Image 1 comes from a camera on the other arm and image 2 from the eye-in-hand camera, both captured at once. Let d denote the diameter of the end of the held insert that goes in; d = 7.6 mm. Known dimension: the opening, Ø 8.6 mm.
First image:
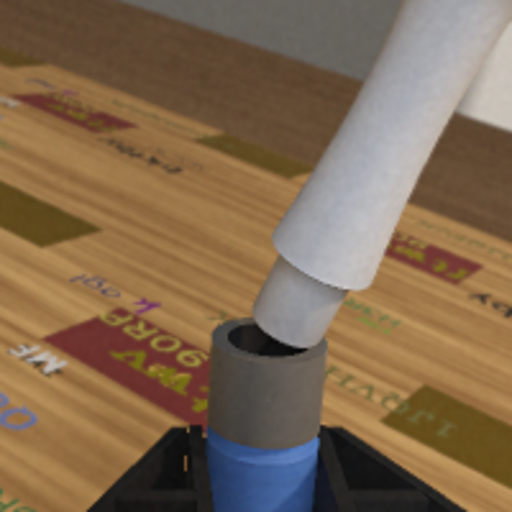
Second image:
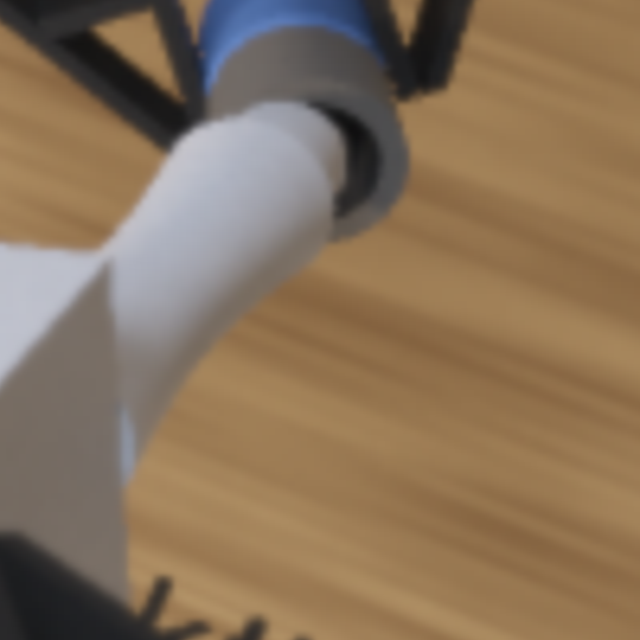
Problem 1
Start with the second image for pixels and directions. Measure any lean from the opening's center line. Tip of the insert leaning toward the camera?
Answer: No

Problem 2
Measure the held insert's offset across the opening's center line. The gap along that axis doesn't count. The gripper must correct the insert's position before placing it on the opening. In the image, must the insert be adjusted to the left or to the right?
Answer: To the right

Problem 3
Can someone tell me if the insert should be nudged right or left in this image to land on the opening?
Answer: It should be nudged right.

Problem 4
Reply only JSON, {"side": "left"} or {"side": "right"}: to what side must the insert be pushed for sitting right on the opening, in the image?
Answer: {"side": "right"}

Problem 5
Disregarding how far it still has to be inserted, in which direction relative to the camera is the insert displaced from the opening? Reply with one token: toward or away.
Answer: toward

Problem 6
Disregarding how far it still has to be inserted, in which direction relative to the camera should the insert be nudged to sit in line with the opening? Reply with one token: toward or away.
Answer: away

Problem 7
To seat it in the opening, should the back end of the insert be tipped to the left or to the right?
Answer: right
